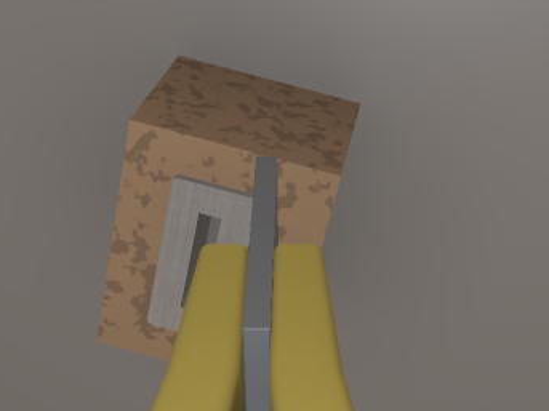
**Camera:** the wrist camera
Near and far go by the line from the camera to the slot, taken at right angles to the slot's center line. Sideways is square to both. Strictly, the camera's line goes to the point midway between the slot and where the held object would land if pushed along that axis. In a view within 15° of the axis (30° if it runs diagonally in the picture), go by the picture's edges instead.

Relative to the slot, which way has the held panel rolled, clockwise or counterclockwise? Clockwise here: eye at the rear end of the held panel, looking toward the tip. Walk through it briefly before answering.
Across its tip, its midline runs from [257, 210] to [277, 210]
Matched to the slot, that would run from [257, 208] to [277, 212]
So it's rolled about 12° counterclockwise
Final answer: counterclockwise

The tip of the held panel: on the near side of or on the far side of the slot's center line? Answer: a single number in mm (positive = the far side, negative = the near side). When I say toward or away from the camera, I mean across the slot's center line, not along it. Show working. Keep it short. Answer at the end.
Tip at [267, 210], slot at [200, 264]
Gap along the axis ≈ 9.7 mm
Pushed straight in, it lands at [277, 184]
Its miss has a component of 103.2 px to the near side
Scale that way ≈ 4.73 px/mm
Offset = 103.2 / 4.73 = 21.8 mm
Final answer: -21.8

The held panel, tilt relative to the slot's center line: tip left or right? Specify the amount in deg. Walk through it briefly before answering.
Tip at [267, 210]
30 mm back along its center line: [261, 319]
If it were straight, that would be at [229, 309]
The difference has a component of 33.9 px right
At about 7.04 px/mm, that's 33.9 / 7.04 = 4.8 mm
Its rear end leans asin(4.8 / 30) = 9° that way, so its tip points left
Final answer: left, 9 deg

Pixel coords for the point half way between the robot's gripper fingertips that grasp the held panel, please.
[262, 309]

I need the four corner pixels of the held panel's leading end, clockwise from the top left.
[255, 156], [277, 156], [278, 261], [258, 261]

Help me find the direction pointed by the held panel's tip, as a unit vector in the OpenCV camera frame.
[0.00, -0.51, 0.86]

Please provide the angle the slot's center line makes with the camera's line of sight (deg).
34 deg

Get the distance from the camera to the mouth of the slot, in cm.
19.2 cm

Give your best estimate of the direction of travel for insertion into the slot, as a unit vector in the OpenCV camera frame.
[0.15, -0.46, 0.87]
